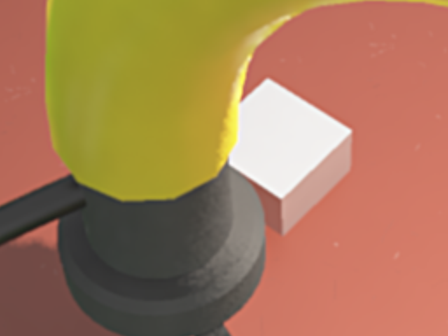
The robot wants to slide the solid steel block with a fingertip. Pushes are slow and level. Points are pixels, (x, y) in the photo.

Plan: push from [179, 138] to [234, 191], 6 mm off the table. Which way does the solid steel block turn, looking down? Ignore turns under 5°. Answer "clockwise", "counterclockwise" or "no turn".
counterclockwise
